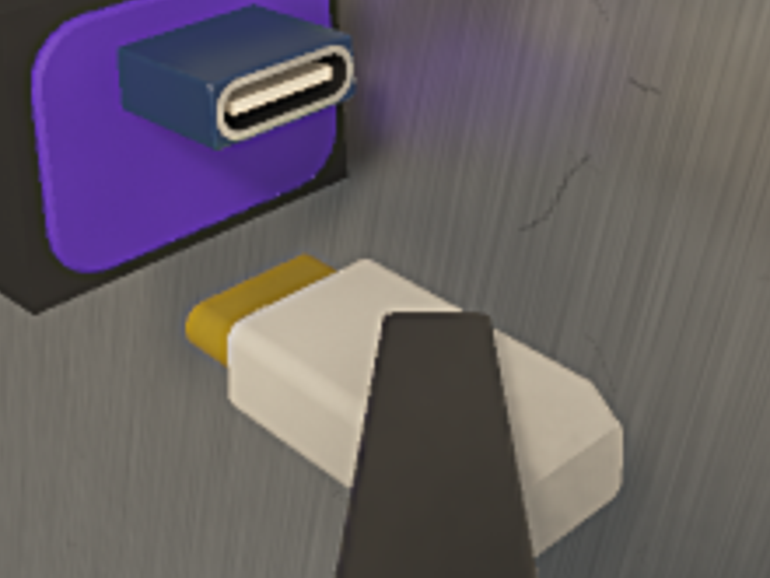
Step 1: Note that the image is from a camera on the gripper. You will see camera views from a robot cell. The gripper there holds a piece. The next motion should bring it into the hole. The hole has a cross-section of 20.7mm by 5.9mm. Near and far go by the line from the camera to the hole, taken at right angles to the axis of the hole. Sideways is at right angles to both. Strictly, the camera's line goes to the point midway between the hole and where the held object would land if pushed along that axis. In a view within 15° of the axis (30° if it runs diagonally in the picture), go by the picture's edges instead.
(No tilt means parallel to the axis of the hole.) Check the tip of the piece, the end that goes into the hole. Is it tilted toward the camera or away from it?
Toward the camera
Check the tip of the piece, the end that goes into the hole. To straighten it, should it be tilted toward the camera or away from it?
Away from it
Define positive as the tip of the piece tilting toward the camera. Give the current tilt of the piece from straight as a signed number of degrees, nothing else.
2
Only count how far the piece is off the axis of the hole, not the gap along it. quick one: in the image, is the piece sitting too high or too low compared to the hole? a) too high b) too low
b
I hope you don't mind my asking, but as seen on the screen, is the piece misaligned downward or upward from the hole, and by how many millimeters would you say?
Downward, 24.9 mm
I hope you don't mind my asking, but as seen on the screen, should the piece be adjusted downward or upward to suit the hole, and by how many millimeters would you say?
Upward, 24.9 mm
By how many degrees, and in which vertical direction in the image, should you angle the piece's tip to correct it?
3° down
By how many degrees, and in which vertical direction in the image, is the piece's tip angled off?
3° up
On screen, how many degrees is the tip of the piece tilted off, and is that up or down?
3°, up
